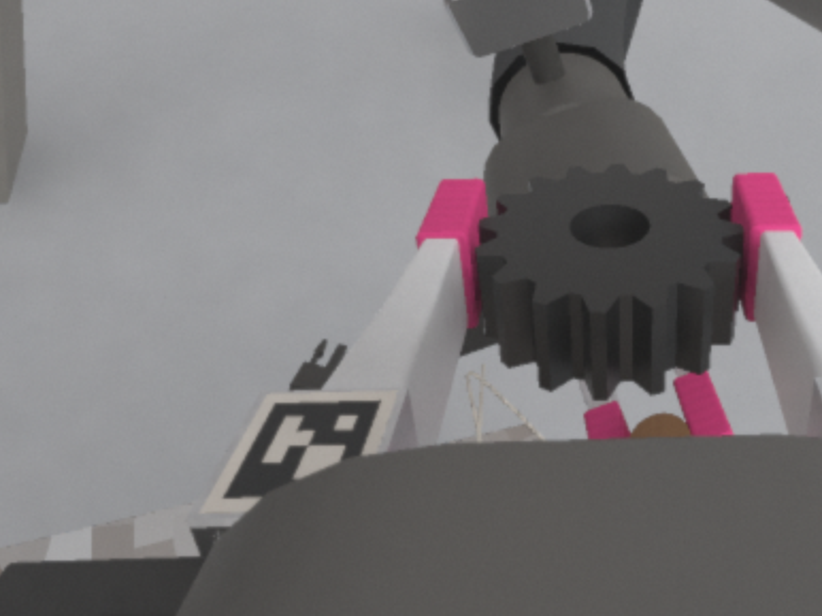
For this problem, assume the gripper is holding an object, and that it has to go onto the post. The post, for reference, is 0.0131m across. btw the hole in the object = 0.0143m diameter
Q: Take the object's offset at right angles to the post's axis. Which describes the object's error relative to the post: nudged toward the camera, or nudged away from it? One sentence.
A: It's nudged away from the camera.
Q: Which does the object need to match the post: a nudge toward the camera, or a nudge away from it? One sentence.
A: It needs a nudge toward the camera.
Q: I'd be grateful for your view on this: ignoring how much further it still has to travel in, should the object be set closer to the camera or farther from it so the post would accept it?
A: closer
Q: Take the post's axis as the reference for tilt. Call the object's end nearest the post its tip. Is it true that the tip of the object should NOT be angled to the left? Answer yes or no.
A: yes
